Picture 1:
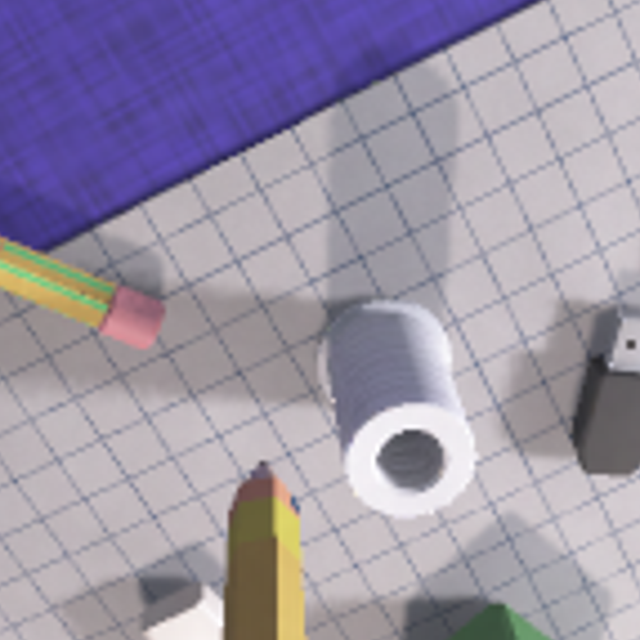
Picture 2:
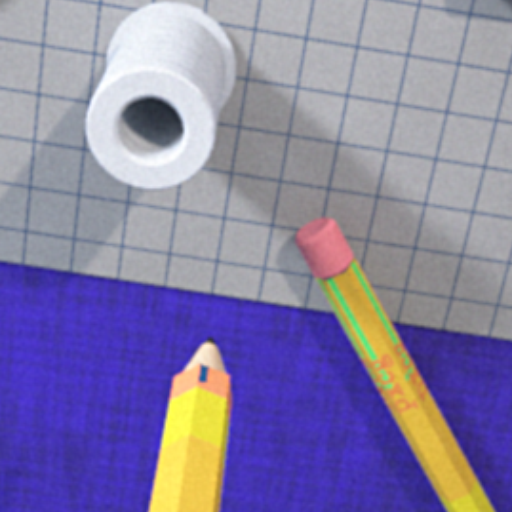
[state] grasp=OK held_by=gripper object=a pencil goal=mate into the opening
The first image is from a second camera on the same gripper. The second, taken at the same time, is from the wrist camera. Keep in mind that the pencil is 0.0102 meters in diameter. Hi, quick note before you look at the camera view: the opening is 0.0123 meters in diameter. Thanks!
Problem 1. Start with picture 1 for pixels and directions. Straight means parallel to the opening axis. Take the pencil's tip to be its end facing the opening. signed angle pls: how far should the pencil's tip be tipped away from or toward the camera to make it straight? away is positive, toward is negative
-5°
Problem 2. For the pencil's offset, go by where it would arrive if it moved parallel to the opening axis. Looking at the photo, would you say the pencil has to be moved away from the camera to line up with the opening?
Yes
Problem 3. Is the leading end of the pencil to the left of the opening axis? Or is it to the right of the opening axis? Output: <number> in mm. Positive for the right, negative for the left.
-24
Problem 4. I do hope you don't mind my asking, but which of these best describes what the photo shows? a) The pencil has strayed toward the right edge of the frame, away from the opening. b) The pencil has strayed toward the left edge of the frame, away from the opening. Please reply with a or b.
b
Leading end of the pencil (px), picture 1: (263, 462)
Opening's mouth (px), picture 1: (410, 461)
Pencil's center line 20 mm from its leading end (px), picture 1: (263, 524)
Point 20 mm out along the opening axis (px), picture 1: (426, 522)
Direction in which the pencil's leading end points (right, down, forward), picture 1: [0.00, -0.29, 0.96]
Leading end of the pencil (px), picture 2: (210, 339)
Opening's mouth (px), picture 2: (150, 130)
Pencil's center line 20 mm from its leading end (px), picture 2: (200, 410)
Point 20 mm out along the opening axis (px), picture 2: (137, 169)
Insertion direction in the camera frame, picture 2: [0.01, -0.40, 0.92]
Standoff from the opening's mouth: 26 mm
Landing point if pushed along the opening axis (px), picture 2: (219, 272)
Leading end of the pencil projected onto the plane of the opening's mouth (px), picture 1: (258, 385)
